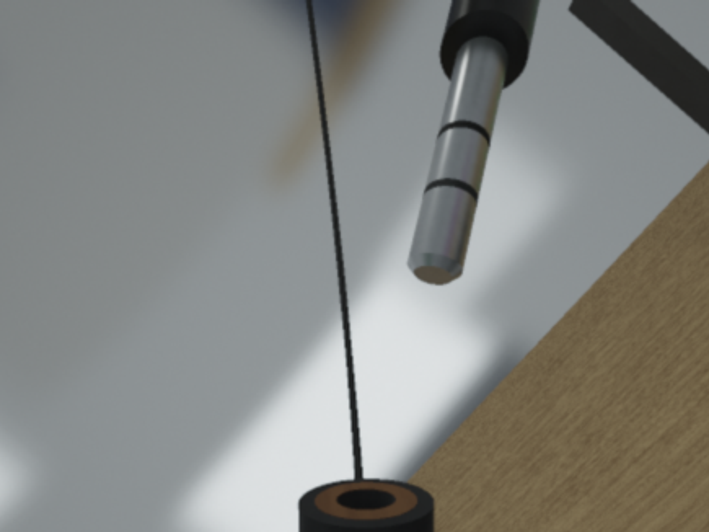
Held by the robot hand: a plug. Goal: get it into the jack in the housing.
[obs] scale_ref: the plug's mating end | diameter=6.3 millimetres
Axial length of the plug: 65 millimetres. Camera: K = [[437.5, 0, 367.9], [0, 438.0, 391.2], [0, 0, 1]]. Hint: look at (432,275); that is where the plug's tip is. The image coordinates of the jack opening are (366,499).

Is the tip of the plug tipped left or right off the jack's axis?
Left
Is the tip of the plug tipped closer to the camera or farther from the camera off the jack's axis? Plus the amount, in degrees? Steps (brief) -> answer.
If it were straight, the plug would be seen about 98° from end-on
It's seen about 117° from end-on
Its tail end leans 117 - 98 = 19° farther from the camera, so its tip points closer to the camera
=> Closer, 19°
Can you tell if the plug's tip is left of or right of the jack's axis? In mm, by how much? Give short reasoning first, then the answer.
Tip at (432,275), jack at (366,499)
Gap along the axis ≈ 25.5 mm
Pushed straight in, it lands at (430,496)
Its miss has a component of 64.5 px right
Scale that way ≈ 8.54 px/mm
Offset = 64.5 / 8.54 = 7.6 mm
=> Right, 7.6 mm
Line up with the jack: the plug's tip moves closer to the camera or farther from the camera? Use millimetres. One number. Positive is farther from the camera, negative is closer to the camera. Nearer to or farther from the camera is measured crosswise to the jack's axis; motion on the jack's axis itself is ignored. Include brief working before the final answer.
Tip at (432,275), jack at (366,499)
Gap along the axis ≈ 25.5 mm
Pushed straight in, it lands at (430,496)
Its miss has a component of 3.7 px farther from the camera
Scale that way ≈ 3.03 px/mm
Offset = 3.7 / 3.03 = 1.2 mm
=> -1.2
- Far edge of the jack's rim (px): (368,489)
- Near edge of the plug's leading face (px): (435,266)
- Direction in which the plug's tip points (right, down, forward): [-0.23, 0.96, -0.18]
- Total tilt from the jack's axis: 22°
